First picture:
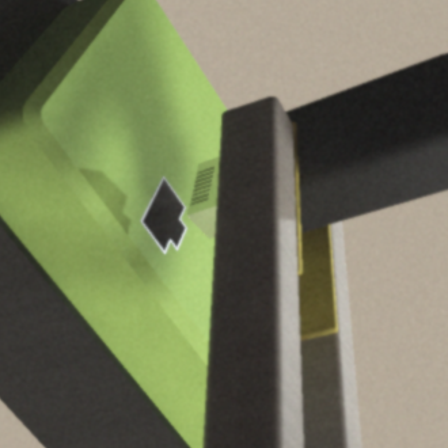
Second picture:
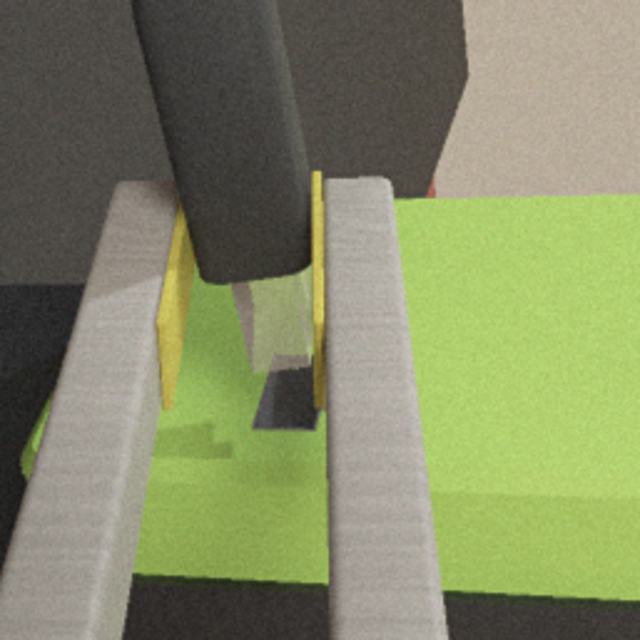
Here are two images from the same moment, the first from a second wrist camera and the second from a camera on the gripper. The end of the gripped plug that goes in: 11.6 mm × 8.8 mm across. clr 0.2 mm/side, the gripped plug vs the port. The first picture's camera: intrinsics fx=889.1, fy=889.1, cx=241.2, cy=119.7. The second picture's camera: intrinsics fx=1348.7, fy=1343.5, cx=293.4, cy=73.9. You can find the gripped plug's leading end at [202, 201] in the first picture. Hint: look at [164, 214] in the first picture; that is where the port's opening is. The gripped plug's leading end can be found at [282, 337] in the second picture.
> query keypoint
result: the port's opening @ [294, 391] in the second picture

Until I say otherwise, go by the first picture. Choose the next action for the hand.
Roll the gripped plug 12° clockwise, as seen from its back end. Then push it straight in.
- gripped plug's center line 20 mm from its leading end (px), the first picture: [304, 167]
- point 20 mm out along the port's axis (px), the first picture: [261, 182]
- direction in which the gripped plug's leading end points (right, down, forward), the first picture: [-0.84, 0.31, 0.45]
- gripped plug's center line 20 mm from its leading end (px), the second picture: [250, 194]
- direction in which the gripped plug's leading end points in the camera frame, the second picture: [0.17, 0.86, 0.48]
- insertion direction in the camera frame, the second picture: [0.17, 0.86, 0.48]
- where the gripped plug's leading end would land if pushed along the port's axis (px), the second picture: [294, 390]
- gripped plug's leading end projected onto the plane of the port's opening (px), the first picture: [164, 213]
